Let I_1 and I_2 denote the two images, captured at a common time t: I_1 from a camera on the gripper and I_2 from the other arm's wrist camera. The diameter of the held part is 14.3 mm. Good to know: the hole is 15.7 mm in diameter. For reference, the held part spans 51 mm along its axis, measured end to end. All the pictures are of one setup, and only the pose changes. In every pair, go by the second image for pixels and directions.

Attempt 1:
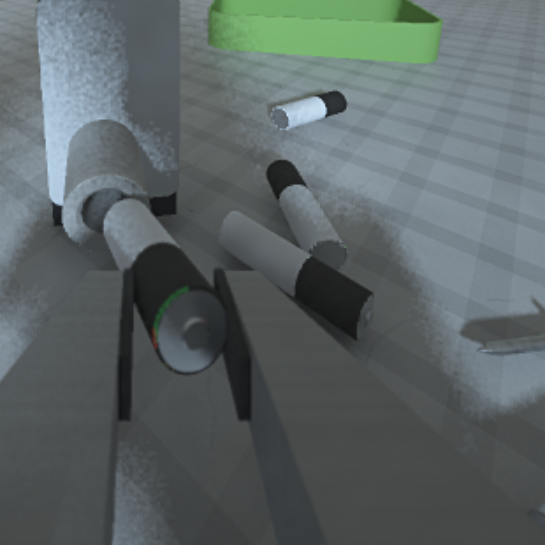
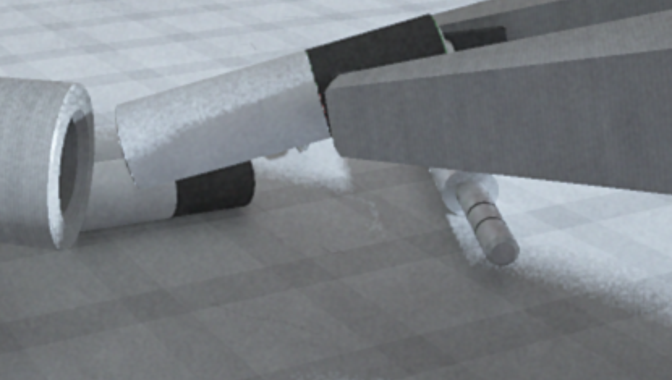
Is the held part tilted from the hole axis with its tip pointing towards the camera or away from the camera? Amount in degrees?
towards, 1.3°

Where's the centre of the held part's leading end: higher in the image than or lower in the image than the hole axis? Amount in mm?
higher, 4 mm

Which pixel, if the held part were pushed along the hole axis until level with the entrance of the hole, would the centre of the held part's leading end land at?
(83, 143)

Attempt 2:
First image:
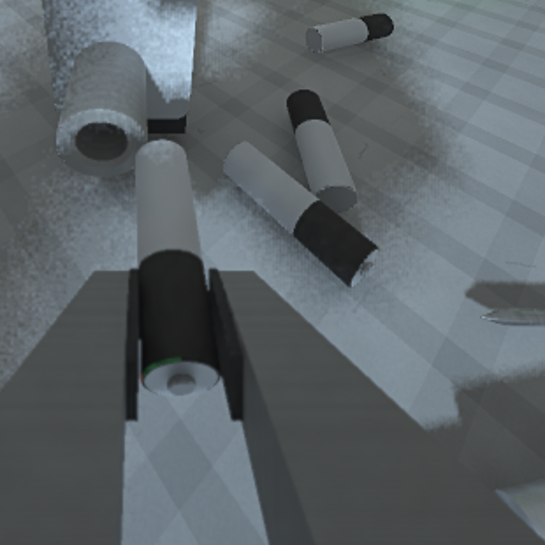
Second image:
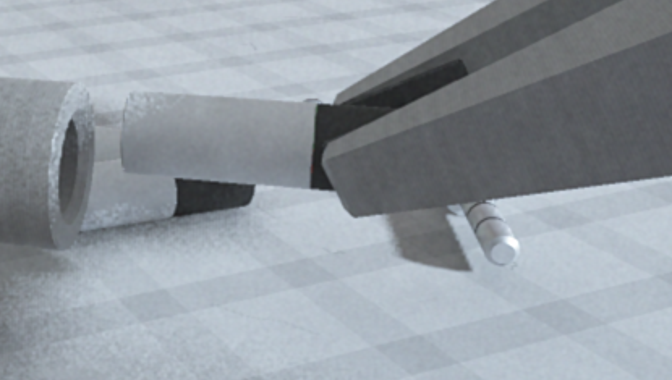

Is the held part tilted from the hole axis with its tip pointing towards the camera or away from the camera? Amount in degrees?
towards, 1.6°

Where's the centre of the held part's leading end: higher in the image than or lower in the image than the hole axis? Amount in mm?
higher, 7 mm

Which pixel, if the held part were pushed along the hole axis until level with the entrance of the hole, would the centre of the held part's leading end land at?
(100, 129)

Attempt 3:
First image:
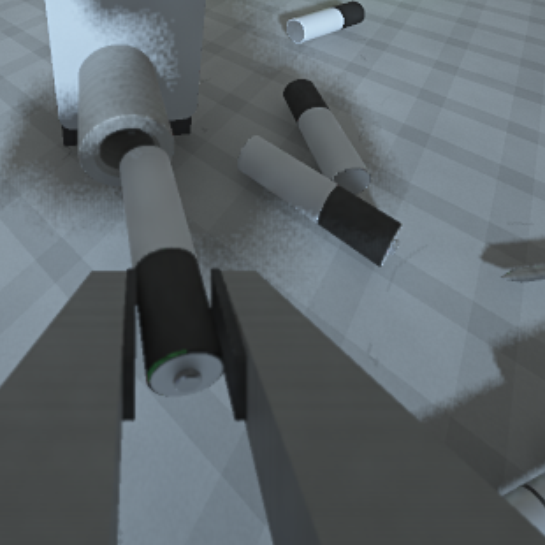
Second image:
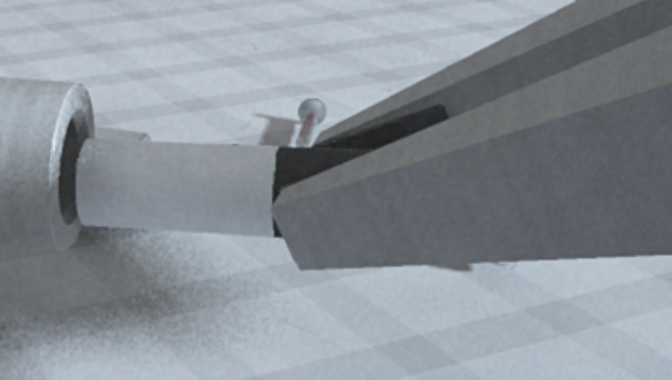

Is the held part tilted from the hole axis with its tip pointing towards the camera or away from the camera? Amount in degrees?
away, 1.1°

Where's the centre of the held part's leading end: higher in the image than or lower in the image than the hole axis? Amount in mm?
lower, 2 mm

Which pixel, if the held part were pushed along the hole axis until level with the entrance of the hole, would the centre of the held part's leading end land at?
(82, 181)
